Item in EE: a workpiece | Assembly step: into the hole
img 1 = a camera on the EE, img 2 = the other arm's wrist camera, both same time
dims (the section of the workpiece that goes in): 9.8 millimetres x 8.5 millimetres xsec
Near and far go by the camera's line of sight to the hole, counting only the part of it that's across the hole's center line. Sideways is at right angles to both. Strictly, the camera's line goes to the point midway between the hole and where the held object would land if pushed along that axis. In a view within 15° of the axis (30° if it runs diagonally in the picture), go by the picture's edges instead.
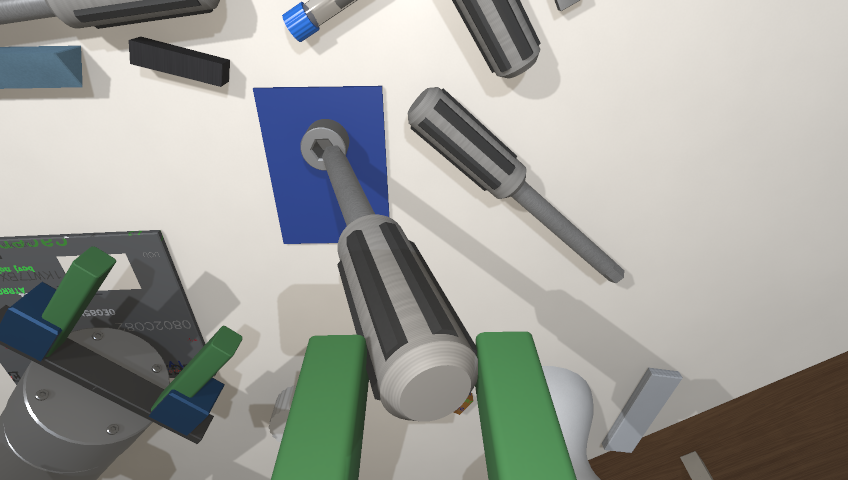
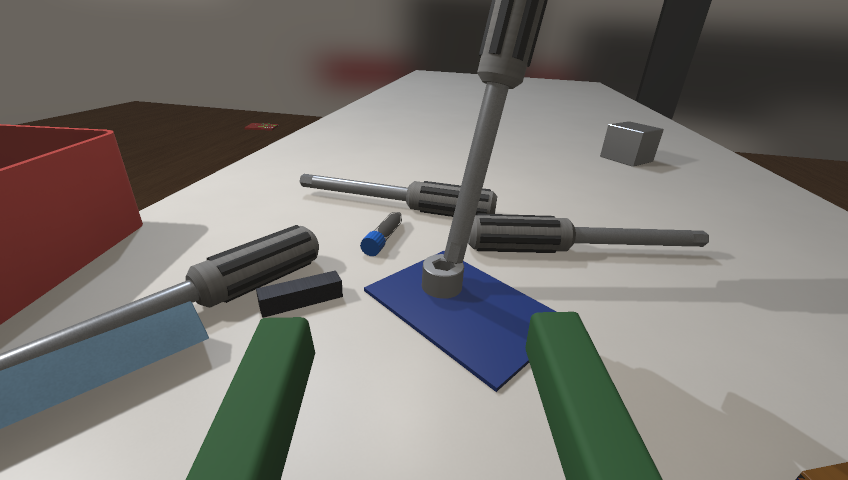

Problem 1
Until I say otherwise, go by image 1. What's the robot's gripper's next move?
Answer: Swing the workpiece's rear end 13.2 deg left and 10.0 deg to the far side, pivoting on its tip. Move the workpiece 4.7 mm left. Then guide it straight in.
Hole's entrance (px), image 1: (323, 149)
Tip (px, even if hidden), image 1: (332, 154)
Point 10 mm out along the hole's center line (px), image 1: (319, 158)
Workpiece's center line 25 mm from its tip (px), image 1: (341, 174)
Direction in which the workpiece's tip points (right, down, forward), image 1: [-0.30, -0.46, 0.84]
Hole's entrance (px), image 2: (443, 264)
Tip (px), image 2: (452, 260)
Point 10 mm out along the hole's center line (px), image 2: (445, 246)
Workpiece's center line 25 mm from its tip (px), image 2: (465, 211)
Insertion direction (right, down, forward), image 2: [-0.05, 0.88, 0.47]
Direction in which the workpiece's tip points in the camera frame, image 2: [-0.22, 0.94, 0.25]
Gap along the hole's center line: 1.3 mm
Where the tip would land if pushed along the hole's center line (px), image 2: (452, 263)
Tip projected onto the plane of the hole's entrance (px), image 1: (333, 153)
